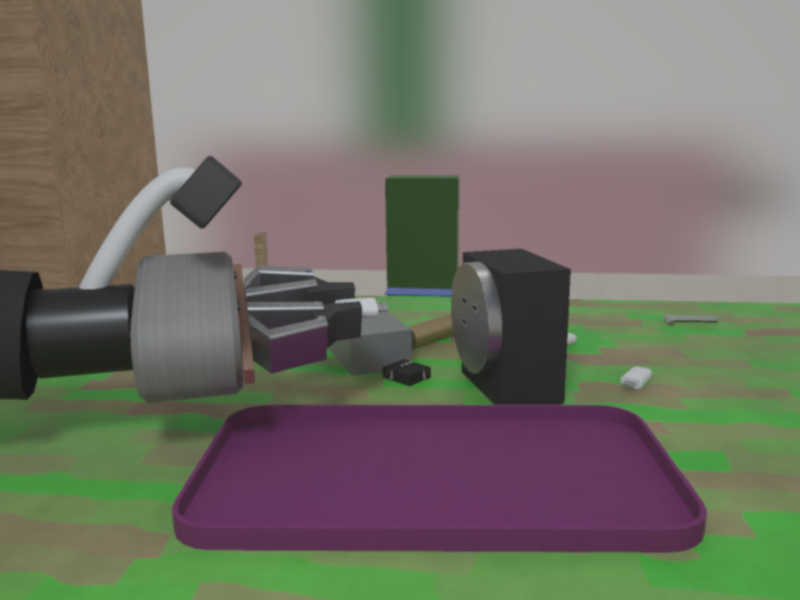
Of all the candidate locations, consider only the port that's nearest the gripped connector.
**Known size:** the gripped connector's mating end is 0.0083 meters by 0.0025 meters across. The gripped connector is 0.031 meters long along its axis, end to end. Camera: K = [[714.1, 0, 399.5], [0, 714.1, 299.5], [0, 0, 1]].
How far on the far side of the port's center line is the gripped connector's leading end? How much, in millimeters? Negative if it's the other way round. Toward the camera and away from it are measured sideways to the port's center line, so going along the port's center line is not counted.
-2.8

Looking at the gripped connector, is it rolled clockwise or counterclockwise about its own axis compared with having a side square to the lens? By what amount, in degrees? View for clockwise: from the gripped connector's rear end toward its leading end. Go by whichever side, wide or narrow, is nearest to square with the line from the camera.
Hard to tell from this view: probably between 50 deg clockwise and 14 deg clockwise. A closer look or another angle would help.

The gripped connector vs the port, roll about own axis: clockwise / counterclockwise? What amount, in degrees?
Unclear from this view: somewhere between 32 deg clockwise and 3 deg counterclockwise. I'd look again from closer, or from another side.

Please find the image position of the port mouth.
(474, 308)

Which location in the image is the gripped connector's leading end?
(386, 306)

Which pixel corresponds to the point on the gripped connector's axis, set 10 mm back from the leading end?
(371, 307)

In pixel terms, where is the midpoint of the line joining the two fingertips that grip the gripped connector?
(357, 309)

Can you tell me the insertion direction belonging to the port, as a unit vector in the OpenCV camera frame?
[0.97, -0.07, 0.24]

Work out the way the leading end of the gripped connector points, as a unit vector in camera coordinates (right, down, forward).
[0.97, -0.06, 0.23]

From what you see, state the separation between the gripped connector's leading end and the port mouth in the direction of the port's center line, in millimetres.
58.7

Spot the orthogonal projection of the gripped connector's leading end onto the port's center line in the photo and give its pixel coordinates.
(386, 315)

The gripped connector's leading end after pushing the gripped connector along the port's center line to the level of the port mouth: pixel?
(475, 299)
